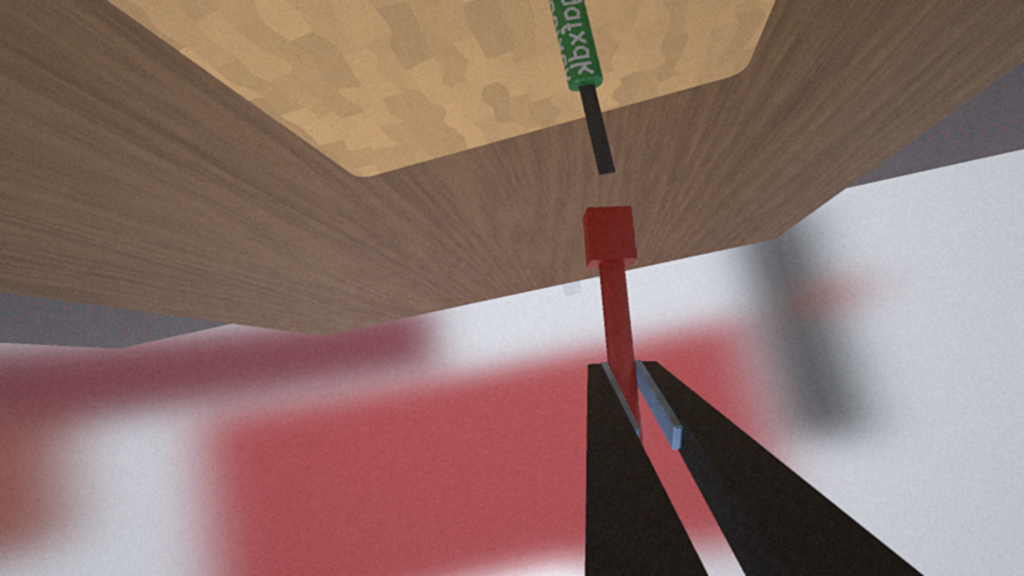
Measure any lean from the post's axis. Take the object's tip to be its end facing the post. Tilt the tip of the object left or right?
Left

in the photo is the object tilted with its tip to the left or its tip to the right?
right

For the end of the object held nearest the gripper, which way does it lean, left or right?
left

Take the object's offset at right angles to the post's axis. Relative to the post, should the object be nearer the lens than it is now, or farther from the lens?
Farther

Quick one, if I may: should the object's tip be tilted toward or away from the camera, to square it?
Toward

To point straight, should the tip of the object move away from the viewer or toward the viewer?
toward

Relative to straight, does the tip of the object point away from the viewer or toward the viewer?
away

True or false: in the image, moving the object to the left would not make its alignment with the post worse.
False

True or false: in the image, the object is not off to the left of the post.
False
